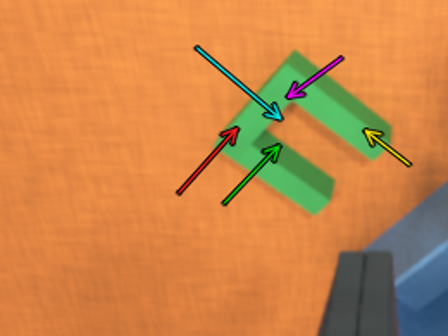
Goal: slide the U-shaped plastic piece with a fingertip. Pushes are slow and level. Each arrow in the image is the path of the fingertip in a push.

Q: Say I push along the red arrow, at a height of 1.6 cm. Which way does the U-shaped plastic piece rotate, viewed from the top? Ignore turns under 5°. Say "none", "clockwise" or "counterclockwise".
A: clockwise
